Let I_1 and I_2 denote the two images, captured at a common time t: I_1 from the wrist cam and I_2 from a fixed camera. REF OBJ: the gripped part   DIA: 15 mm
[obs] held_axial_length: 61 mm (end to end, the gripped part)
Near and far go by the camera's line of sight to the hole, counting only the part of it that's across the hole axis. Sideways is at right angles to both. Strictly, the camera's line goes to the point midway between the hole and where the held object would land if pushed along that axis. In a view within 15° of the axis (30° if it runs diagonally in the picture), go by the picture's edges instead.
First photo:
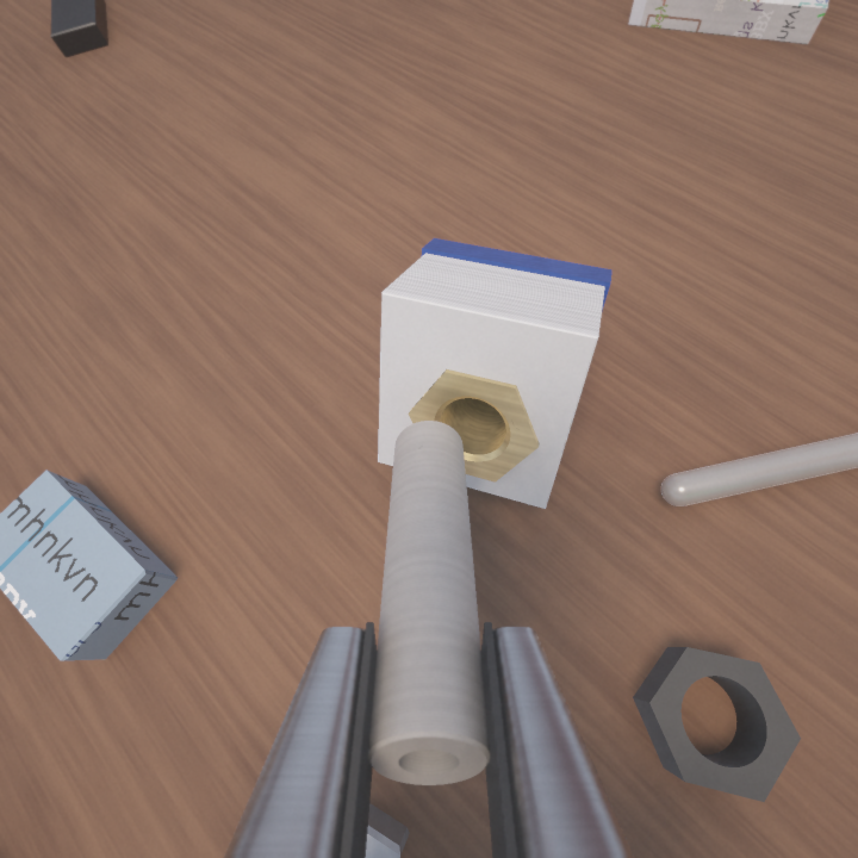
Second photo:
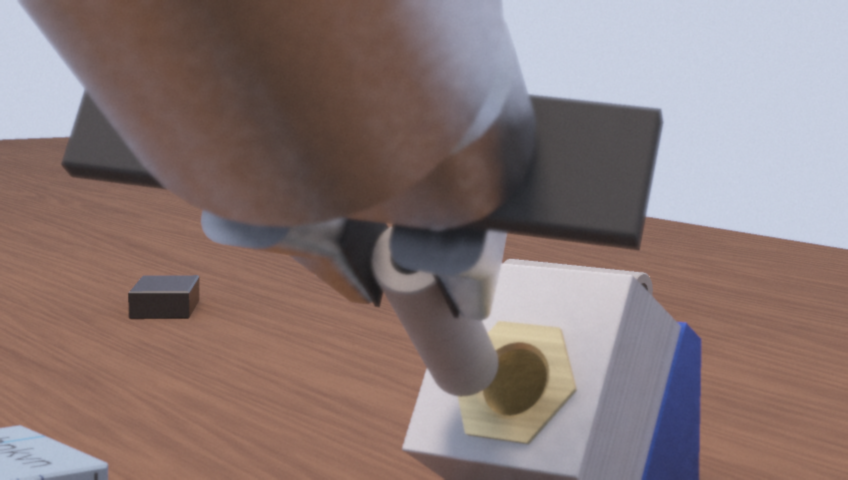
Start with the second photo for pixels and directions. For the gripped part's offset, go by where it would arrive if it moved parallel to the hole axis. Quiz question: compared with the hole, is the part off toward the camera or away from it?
Away from it
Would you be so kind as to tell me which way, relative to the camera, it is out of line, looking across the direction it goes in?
Away from the camera
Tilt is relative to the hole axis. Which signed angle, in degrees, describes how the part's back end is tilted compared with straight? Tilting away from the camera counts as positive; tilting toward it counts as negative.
-16.0°
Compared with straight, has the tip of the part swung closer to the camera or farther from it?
farther
